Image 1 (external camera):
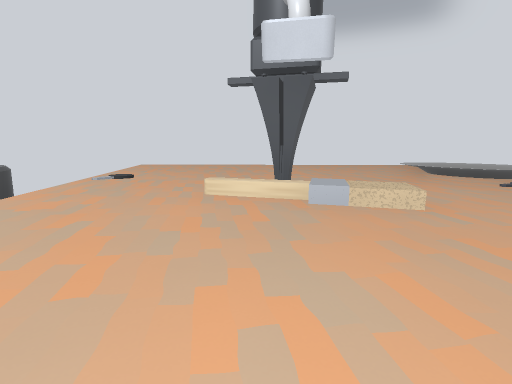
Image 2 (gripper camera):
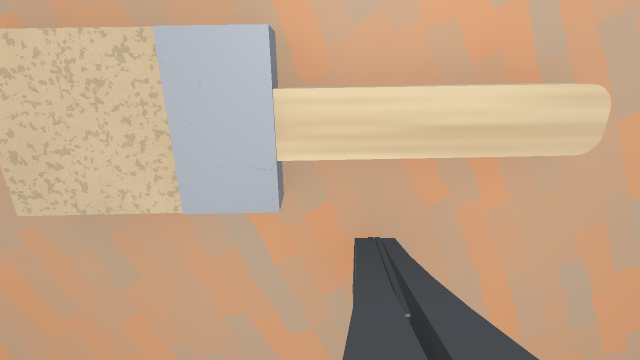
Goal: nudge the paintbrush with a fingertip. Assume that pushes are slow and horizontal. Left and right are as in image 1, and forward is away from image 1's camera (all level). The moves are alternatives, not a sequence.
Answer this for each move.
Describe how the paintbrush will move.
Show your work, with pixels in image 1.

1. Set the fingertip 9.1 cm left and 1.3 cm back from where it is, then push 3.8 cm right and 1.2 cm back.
Center of mass: (319, 190)
Path: (180, 183) to (222, 185)
Looking along the push, its line passes 0.1 cm left of the center of mass.
That leaves almost no lever to turn it.
Answer: It slides along with almost no turn.

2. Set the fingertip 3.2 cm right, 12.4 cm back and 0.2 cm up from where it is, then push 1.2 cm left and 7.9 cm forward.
Center of mass: (319, 190)
Path: (372, 207) to (314, 186)
Looking along the push, its line passes 0.2 cm left of the center of mass.
That leaves almost no lever to turn it.
Answer: It slides along with almost no turn.
